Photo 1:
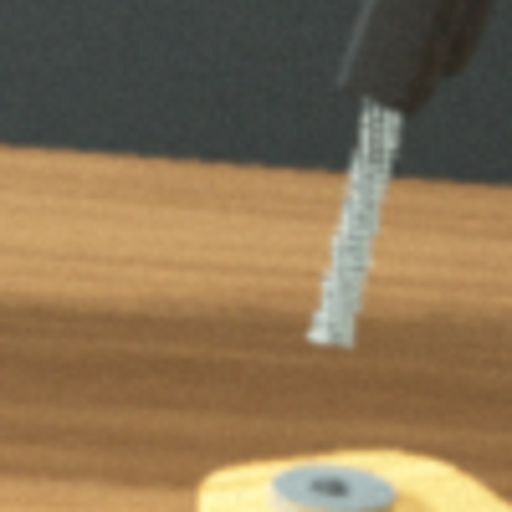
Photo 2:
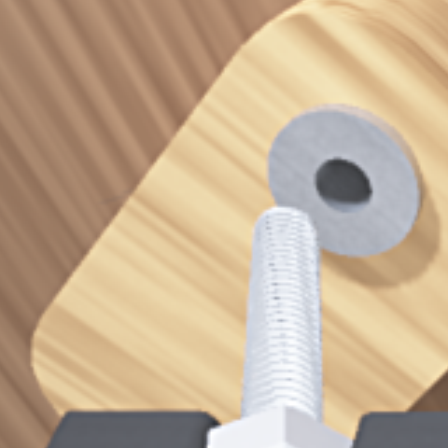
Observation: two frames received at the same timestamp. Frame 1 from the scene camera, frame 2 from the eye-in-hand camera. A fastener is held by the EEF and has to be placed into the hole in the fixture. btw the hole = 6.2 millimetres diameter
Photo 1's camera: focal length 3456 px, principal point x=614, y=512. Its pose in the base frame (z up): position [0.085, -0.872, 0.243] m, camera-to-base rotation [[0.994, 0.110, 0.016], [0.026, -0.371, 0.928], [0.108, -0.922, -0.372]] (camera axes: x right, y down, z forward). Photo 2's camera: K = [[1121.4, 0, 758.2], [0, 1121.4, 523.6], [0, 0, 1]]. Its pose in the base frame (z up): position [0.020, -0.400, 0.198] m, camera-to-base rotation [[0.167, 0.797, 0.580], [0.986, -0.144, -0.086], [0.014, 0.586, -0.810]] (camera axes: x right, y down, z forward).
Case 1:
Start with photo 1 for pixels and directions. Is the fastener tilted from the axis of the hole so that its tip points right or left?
Left
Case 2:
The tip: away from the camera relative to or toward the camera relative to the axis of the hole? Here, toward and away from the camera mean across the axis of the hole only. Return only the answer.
Away
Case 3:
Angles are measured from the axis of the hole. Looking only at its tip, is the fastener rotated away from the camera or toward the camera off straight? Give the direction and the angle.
Toward the camera, 14.8°
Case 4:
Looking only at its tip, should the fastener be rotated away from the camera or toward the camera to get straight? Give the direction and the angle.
Away from the camera, 14.8°
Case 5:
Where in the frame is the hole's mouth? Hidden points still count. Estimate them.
x=333, y=487
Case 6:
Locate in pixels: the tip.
x=330, y=342
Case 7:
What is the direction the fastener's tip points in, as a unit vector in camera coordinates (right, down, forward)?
[-0.24, 0.97, 0.11]
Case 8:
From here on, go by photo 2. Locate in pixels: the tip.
x=287, y=234
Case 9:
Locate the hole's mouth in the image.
x=343, y=186
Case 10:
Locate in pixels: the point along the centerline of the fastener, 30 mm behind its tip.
x=282, y=403
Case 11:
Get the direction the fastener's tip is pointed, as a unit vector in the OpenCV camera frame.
[-0.29, -0.62, 0.72]
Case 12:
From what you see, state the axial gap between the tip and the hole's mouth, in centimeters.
2.0 cm
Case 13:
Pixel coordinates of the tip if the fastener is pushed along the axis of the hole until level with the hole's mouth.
x=344, y=167
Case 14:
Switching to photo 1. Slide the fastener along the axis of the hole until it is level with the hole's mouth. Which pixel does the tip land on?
x=319, y=483
